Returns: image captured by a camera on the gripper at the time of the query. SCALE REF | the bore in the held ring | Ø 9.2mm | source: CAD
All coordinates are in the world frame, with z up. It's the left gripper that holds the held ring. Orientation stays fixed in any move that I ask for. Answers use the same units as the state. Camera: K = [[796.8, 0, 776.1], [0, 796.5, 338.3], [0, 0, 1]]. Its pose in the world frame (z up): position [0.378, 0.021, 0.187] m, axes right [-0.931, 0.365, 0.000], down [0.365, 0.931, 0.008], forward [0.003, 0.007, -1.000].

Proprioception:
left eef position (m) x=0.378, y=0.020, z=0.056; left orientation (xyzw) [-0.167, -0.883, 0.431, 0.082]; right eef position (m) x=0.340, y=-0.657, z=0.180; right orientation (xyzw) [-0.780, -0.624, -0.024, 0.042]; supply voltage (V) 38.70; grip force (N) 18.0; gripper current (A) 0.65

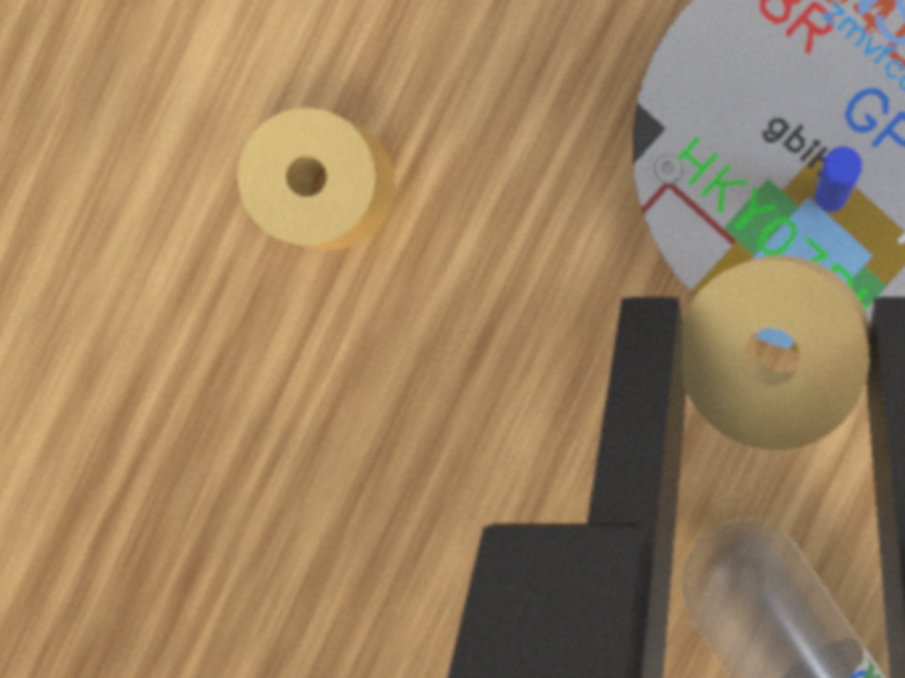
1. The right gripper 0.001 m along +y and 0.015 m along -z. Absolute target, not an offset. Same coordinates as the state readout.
x=0.340, y=-0.656, z=0.165
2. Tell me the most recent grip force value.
18.0 N
